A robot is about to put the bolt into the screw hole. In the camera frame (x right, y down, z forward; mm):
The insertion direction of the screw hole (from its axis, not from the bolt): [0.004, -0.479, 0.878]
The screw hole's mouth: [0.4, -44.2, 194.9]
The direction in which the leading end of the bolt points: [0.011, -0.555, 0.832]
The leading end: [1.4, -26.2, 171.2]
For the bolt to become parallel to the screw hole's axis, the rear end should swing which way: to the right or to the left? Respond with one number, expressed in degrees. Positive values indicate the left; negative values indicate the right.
0
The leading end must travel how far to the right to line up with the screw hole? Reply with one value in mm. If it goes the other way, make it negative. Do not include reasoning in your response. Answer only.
-1.2
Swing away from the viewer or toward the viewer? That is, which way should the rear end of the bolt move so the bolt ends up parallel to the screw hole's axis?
toward
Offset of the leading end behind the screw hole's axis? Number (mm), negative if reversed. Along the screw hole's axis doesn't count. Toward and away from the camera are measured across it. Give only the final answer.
4.5
